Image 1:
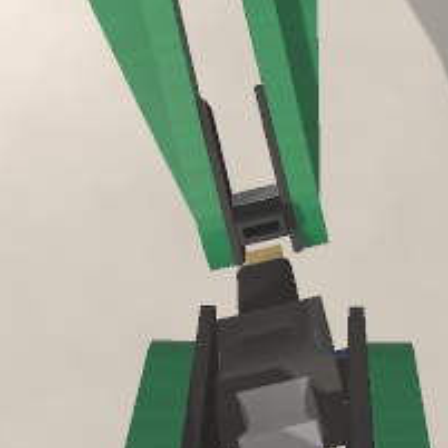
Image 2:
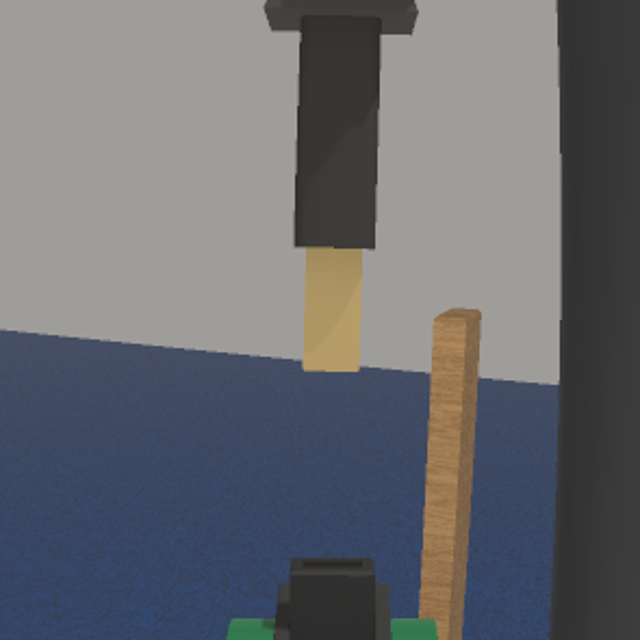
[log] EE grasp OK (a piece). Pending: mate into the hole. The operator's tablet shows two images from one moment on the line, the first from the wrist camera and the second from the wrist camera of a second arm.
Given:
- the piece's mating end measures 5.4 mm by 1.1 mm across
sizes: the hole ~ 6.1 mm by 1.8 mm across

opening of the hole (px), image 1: (261,229)
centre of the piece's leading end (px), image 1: (263,251)
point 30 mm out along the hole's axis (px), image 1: (269,280)
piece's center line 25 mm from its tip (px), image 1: (270,320)
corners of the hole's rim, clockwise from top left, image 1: (242,228), (278,220), (280,230), (244,239)
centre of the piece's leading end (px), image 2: (331,370)
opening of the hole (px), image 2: (332,564)
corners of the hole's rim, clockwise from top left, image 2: (302,560), (362,560), (362,567), (301,567)
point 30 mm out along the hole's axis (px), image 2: (330,271)
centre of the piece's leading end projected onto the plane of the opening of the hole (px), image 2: (332,570)
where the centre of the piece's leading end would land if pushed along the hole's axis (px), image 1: (258,219)

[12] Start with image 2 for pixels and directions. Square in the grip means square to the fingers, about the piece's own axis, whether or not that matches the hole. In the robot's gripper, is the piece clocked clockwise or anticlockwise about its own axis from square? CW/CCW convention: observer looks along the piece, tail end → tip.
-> anticlockwise

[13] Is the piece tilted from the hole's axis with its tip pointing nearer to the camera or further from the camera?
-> nearer

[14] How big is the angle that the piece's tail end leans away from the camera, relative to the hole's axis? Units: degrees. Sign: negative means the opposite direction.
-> +6

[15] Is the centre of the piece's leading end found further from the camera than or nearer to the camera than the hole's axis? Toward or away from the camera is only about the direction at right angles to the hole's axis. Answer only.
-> nearer

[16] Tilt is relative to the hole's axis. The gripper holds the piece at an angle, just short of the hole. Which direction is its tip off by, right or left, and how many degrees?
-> Left, 2 degrees

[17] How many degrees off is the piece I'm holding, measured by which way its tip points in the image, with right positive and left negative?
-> -2°

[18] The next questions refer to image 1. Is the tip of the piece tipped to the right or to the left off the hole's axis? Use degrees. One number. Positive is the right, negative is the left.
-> 0

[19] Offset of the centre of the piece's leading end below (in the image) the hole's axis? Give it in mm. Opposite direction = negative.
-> -2
